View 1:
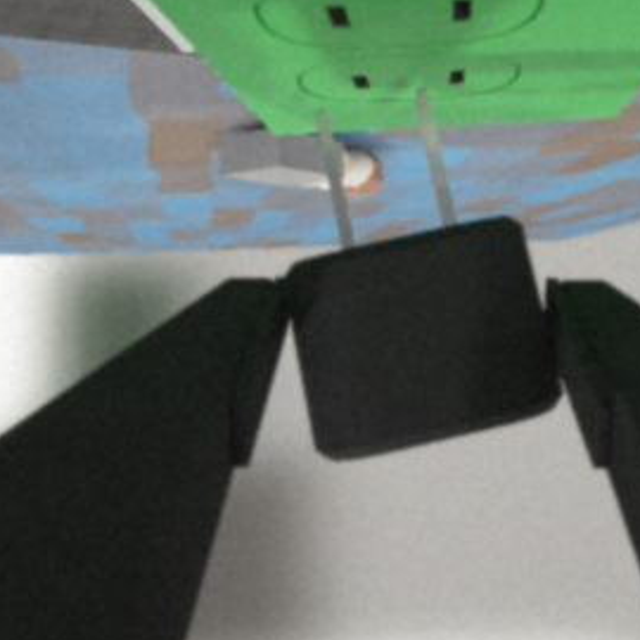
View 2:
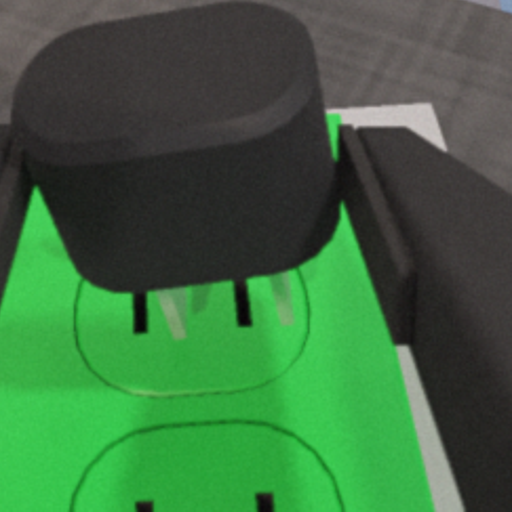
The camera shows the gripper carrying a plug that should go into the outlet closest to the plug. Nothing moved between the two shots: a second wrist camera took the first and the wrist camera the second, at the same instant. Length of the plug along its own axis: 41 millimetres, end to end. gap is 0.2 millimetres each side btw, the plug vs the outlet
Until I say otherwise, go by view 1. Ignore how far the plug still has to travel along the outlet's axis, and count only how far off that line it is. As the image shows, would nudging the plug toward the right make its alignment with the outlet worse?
No
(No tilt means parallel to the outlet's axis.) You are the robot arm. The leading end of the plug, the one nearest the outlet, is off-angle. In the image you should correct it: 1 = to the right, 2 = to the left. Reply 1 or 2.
1
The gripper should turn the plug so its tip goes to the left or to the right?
So the tip goes to the right.
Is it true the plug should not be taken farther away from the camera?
No
